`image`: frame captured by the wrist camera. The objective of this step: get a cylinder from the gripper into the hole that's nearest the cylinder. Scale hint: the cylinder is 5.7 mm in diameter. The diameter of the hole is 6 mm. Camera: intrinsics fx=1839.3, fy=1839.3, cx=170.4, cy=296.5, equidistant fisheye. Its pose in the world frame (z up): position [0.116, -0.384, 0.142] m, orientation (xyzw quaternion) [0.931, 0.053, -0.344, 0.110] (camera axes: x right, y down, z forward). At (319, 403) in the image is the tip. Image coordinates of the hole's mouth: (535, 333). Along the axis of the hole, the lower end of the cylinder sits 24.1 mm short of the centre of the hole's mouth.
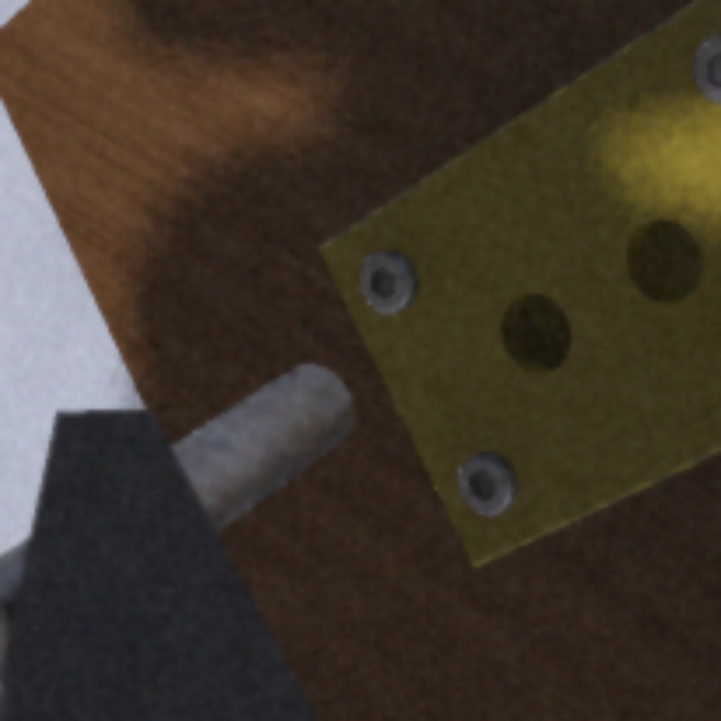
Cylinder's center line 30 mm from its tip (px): (19, 607)
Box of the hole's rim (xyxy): [501, 293, 571, 373]
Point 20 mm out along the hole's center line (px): (385, 389)
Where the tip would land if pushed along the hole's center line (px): (509, 335)
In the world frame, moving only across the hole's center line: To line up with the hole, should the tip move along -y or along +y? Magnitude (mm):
+y, 1 mm
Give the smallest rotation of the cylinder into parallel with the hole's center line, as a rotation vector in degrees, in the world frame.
[-8, -5, 0]
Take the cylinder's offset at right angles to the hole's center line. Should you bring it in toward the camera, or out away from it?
In toward the camera
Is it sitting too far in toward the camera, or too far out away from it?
Too far out away from it
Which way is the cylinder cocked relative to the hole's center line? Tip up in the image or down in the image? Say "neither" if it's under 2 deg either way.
Up
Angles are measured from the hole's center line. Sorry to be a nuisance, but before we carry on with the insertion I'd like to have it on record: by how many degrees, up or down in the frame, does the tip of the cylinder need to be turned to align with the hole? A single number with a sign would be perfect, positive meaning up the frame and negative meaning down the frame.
-9°
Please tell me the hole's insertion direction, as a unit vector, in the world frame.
[0.00, 0.00, -1.00]
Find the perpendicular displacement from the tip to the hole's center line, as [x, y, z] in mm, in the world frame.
[2.3, 0.5, 0.0]
